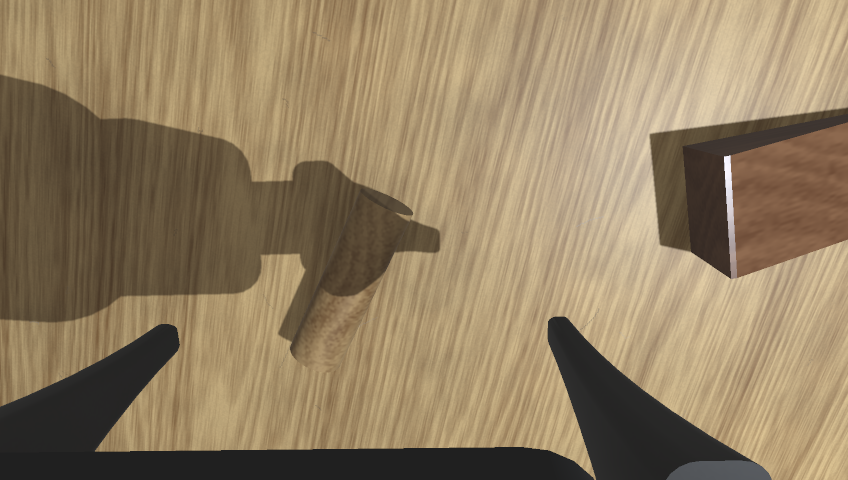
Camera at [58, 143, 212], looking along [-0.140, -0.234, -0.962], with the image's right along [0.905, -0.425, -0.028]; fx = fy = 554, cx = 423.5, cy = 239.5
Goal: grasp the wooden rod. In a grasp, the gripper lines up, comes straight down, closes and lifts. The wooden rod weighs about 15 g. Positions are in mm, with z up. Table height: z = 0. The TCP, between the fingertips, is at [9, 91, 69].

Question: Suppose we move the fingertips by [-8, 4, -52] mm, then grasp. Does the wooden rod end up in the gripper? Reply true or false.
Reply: false
